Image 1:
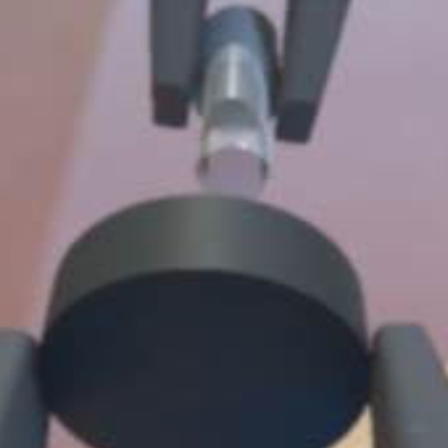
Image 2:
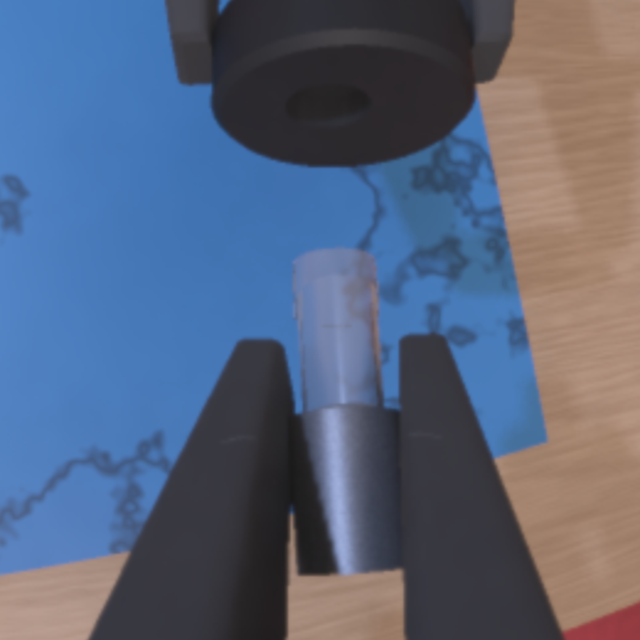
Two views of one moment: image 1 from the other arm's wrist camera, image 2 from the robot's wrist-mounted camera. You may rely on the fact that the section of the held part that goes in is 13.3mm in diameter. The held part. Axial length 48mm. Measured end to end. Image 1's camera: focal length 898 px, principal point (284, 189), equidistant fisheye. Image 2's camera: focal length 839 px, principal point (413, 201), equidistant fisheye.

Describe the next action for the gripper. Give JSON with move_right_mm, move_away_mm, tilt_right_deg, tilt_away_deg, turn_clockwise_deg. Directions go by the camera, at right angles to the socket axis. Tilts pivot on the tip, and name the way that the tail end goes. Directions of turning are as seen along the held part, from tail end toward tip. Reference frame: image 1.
{"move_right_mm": -0.4, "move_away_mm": 0.3, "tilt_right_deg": 0, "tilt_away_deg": 0, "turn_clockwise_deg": 0}
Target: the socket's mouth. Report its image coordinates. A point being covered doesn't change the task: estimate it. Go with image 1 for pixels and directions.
(226, 294)
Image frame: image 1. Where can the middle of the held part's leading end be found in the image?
(233, 175)
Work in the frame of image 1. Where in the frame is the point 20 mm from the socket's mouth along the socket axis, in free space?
(229, 208)
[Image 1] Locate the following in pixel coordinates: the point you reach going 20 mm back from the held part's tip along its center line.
(235, 111)
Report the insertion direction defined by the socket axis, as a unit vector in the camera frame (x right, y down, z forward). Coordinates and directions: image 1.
[0.02, 0.63, -0.78]
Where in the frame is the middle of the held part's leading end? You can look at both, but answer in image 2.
(334, 261)
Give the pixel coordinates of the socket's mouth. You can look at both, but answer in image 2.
(328, 106)
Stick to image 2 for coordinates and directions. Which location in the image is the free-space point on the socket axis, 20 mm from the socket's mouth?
(333, 213)
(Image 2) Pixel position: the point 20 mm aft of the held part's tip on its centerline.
(341, 385)
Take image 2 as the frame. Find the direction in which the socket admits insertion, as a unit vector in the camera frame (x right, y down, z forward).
[-0.09, -0.92, 0.39]
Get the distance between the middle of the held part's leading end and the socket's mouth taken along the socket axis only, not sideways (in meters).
0.0285 m
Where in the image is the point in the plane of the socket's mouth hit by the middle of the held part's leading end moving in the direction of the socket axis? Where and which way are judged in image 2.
(326, 105)
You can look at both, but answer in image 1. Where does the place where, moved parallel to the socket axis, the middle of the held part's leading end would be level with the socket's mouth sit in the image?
(229, 292)
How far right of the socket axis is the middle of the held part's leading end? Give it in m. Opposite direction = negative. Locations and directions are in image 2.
-0.0004
